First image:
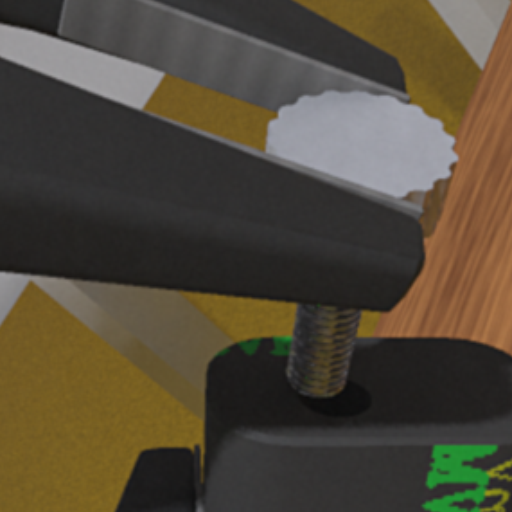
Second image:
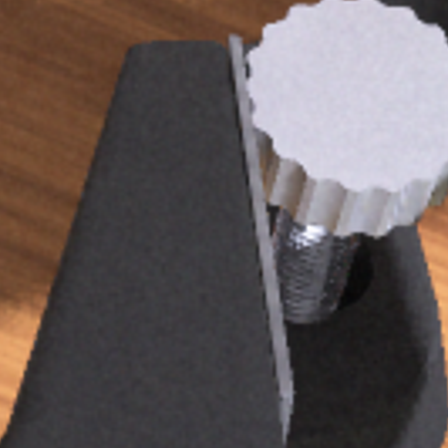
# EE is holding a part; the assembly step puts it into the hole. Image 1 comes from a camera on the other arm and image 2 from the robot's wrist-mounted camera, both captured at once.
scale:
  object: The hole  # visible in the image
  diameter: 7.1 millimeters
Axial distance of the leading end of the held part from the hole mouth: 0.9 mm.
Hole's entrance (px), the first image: (335, 396)
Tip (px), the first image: (316, 377)
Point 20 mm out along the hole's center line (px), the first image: (360, 193)
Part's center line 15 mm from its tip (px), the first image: (340, 254)
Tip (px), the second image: (299, 288)
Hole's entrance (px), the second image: (325, 267)
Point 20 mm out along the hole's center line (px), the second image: (293, 134)
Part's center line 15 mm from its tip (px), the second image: (333, 182)
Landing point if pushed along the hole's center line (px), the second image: (301, 293)
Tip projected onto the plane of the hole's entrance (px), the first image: (315, 384)
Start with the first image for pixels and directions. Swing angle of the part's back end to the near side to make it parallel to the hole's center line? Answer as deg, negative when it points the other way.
-15
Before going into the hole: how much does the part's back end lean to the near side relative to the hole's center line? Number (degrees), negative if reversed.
15
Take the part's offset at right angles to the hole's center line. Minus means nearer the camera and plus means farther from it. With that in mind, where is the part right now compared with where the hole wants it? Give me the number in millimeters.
+1.8 mm
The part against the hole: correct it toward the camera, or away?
toward the camera
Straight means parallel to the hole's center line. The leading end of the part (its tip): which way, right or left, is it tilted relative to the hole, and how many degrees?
Left, 4°
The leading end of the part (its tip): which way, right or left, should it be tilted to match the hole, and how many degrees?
Right, 4°
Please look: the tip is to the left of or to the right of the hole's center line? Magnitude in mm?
2.0 mm left
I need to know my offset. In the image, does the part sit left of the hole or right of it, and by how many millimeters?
Left of it, 2.0 mm
